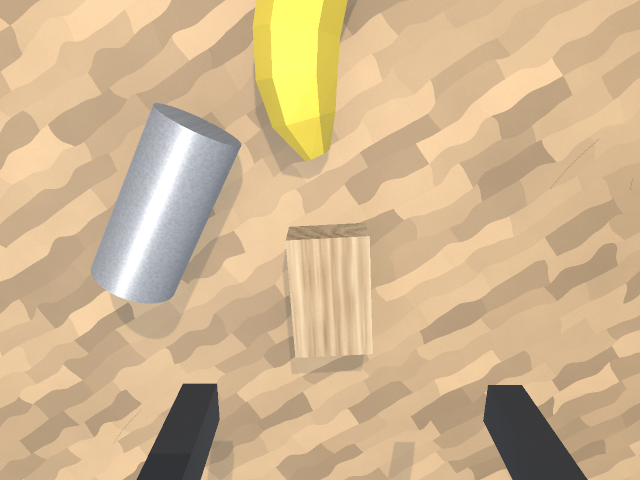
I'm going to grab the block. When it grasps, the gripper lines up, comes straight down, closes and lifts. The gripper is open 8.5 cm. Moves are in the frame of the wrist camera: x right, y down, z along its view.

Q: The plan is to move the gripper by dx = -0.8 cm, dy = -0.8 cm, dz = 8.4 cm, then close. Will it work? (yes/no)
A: yes
